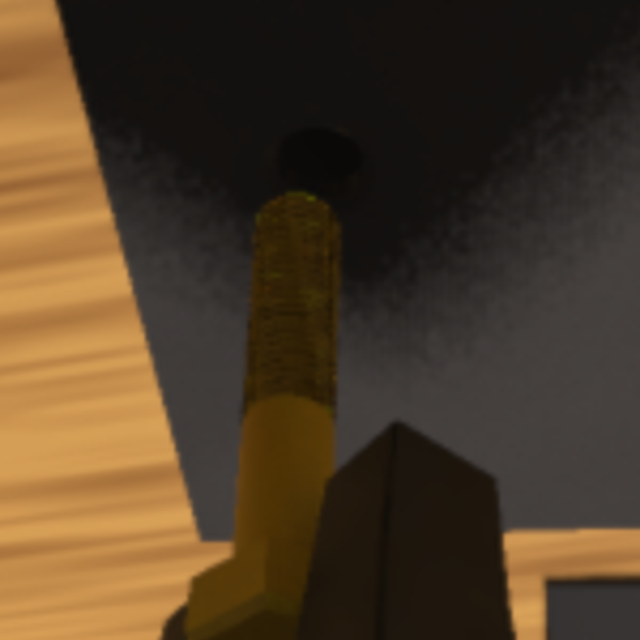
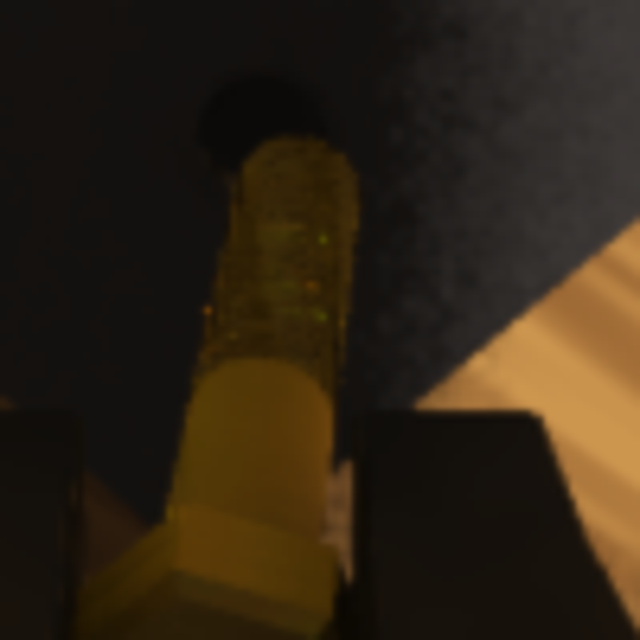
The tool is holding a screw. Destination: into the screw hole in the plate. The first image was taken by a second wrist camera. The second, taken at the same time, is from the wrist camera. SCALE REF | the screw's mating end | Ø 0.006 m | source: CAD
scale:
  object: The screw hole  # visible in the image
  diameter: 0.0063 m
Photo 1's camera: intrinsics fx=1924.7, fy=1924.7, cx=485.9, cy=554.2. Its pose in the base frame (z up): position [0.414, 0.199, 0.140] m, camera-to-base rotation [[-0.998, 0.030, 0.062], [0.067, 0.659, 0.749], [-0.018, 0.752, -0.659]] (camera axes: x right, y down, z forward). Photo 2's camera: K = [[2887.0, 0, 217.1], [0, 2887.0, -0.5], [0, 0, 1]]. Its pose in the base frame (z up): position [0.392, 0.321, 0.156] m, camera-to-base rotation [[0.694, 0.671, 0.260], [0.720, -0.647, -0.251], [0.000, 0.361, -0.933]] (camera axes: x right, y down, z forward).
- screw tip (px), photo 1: (297, 227)
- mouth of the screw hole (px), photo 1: (319, 171)
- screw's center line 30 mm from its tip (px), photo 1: (284, 522)
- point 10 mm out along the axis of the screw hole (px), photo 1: (308, 262)
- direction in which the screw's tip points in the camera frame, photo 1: [-0.04, -0.70, 0.71]
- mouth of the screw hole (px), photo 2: (262, 144)
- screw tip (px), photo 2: (298, 192)
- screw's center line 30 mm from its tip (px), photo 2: (242, 532)
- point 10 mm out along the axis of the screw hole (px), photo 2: (265, 235)
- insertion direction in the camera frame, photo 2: [0.00, -0.36, 0.93]
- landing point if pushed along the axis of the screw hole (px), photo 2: (295, 148)
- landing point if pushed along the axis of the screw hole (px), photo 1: (303, 183)

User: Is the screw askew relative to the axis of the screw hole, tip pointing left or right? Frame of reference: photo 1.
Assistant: left

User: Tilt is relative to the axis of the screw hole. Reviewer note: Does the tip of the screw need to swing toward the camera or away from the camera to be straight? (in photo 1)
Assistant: The tip needs to swing 5° toward the camera.

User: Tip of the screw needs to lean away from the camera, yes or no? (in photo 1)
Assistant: No

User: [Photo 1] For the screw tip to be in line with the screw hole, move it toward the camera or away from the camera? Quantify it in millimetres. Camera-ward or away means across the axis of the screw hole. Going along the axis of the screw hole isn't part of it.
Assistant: toward, 1.3 mm
